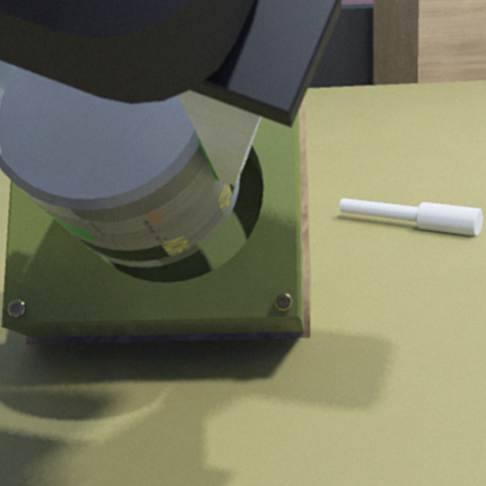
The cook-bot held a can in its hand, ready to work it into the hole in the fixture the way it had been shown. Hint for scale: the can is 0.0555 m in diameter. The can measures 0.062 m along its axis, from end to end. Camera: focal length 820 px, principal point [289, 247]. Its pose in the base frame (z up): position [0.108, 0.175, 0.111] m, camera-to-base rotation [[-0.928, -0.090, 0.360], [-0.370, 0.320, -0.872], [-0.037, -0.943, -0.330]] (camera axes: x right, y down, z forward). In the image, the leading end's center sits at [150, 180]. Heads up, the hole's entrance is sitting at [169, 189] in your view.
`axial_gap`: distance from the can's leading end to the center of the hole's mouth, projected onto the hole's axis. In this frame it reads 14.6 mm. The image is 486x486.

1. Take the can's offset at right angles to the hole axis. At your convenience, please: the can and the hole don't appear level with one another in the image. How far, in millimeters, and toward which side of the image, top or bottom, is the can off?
Toward the bottom, 1.5 mm
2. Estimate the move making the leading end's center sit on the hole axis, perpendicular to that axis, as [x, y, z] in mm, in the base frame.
[-2.7, -1.8, 1.2]
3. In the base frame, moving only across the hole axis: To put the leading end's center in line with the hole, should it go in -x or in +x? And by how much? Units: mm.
-x, 2.7 mm
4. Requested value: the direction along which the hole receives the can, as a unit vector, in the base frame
[0.29, -0.79, -0.54]
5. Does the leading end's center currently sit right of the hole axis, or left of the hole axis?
Left
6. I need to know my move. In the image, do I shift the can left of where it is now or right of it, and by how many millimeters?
Right of it, 3.1 mm
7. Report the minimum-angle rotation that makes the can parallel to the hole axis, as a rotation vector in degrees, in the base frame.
[-1, -1, 0]
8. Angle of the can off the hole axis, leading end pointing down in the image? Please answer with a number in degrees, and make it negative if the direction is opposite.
1
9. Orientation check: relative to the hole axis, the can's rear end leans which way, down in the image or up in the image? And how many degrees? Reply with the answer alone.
Up, 1 deg
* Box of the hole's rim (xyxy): [76, 101, 263, 282]
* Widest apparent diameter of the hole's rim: 190 px
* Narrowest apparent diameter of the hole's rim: 178 px
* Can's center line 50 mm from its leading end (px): [107, 114]
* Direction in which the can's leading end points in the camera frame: [0.05, 0.25, 0.97]
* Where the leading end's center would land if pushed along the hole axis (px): [159, 194]
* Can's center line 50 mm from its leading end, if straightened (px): [108, 118]
